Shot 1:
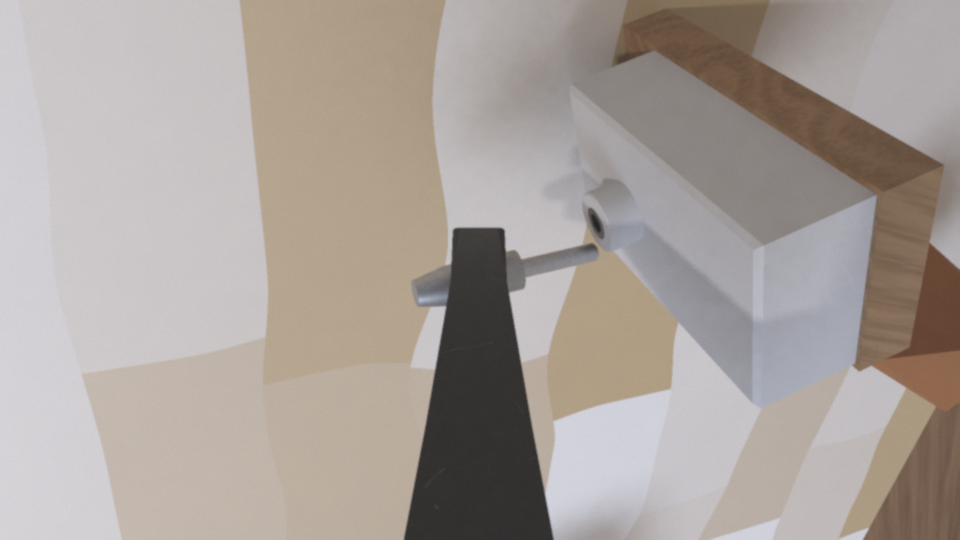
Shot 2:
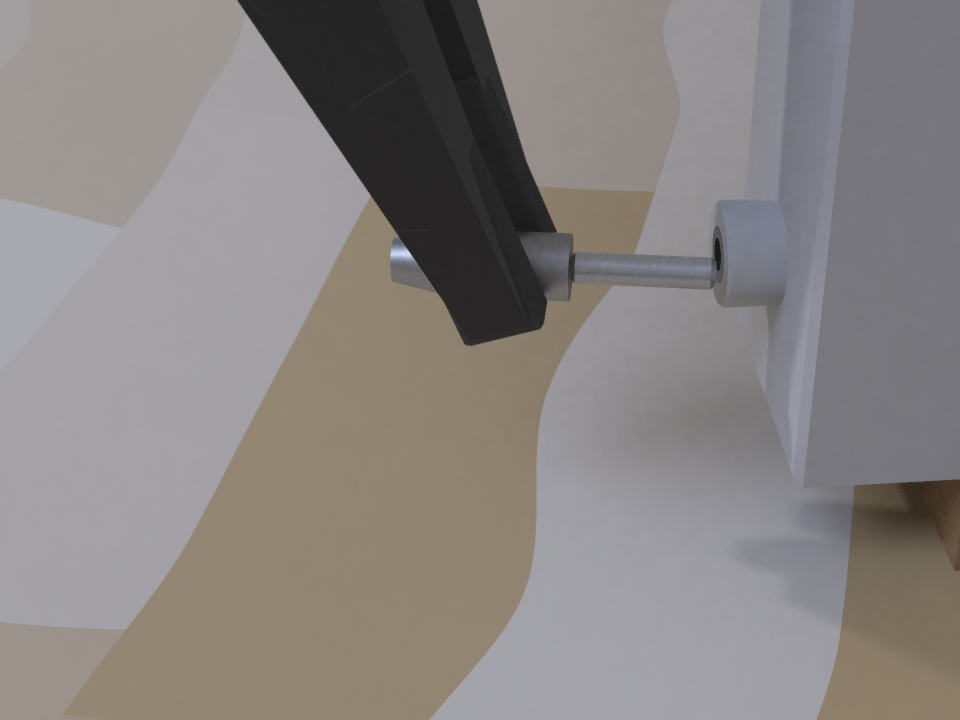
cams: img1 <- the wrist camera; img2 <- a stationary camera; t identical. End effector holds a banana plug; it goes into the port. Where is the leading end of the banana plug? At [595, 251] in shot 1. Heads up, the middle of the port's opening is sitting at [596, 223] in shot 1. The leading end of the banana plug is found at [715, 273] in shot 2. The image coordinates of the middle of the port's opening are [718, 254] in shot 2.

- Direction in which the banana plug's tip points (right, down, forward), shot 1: [0.94, -0.22, 0.26]
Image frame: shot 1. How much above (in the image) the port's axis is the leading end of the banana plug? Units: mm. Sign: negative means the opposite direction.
-5.5
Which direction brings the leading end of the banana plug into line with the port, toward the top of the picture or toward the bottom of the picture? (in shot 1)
Up
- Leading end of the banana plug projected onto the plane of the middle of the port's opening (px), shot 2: [727, 273]
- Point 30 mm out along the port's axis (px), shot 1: [466, 279]
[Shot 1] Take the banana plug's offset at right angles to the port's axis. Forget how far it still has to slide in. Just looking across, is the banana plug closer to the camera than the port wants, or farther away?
farther away
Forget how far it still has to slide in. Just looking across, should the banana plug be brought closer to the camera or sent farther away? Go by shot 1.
closer
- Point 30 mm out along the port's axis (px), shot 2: [481, 265]
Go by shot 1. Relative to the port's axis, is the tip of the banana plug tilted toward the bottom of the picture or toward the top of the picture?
Down
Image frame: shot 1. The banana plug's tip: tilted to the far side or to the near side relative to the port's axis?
Far side
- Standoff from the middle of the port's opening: 1.5 mm
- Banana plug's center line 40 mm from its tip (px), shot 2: [396, 259]
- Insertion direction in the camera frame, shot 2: [1.00, -0.05, 0.07]
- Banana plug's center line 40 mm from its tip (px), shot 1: [416, 293]
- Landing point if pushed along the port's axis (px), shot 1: [602, 248]
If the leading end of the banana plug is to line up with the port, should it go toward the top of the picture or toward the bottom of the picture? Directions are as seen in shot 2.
Up
